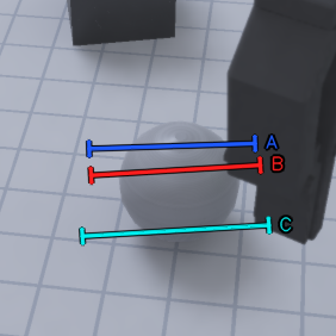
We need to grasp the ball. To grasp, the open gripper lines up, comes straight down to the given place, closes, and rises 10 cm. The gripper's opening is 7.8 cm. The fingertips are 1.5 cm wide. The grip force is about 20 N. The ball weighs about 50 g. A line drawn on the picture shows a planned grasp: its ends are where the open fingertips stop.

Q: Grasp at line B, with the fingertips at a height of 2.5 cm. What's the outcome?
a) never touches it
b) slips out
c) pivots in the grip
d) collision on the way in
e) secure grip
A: e
